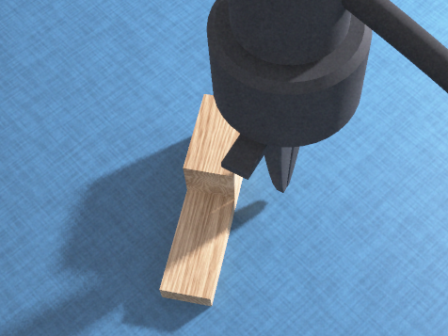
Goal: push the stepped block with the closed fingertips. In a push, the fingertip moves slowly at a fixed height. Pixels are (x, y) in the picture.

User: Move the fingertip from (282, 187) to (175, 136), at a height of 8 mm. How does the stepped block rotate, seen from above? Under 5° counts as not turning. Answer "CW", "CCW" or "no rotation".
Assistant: CCW
